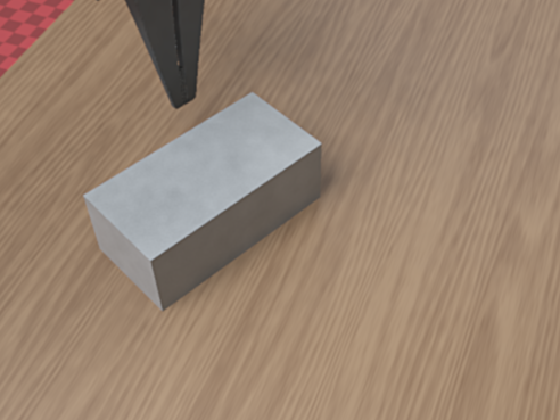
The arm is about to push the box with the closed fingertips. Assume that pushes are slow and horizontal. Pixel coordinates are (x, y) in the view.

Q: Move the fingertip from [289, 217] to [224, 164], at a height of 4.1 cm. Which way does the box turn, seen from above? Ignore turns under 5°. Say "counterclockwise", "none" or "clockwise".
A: counterclockwise
